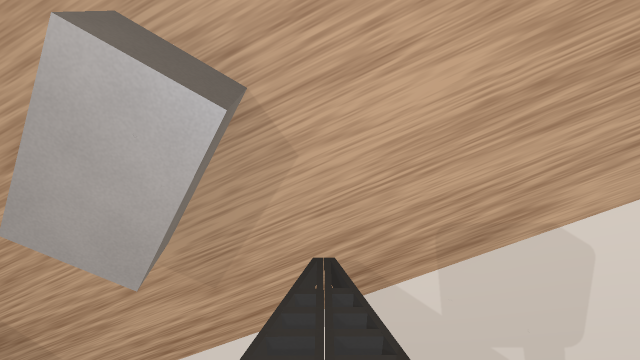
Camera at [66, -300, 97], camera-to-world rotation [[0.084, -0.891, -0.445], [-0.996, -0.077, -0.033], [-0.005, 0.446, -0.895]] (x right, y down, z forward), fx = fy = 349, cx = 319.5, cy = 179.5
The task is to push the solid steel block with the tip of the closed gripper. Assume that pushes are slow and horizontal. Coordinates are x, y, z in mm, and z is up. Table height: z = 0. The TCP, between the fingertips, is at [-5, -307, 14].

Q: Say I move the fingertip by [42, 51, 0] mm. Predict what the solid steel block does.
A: It slides, and turns counterclockwise by about 35° (seen from above).

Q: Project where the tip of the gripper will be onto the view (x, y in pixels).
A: [132, 120]

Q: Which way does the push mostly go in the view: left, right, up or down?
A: left

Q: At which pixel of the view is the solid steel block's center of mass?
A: [126, 159]

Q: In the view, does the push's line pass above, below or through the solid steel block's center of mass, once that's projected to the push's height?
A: Above it

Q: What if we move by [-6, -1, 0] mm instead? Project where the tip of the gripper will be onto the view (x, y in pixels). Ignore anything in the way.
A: [324, 283]

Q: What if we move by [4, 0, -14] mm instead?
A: [324, 231]

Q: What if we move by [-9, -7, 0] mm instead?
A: [342, 291]
